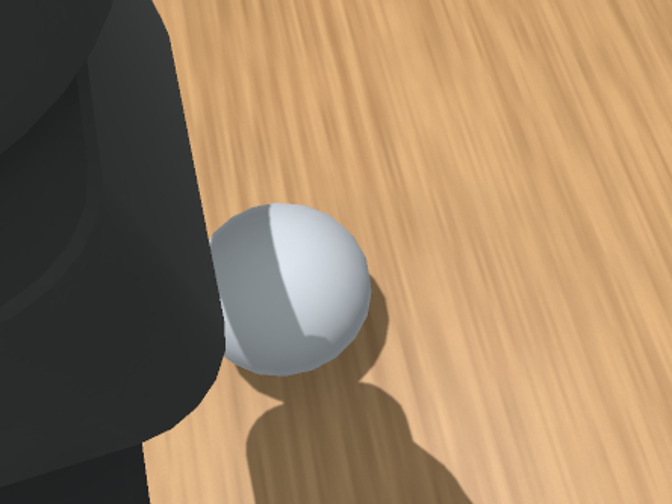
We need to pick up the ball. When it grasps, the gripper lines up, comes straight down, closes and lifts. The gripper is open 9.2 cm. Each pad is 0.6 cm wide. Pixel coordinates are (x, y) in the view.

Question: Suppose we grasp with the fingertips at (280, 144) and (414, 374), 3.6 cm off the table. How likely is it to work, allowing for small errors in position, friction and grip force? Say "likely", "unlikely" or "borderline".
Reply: unlikely
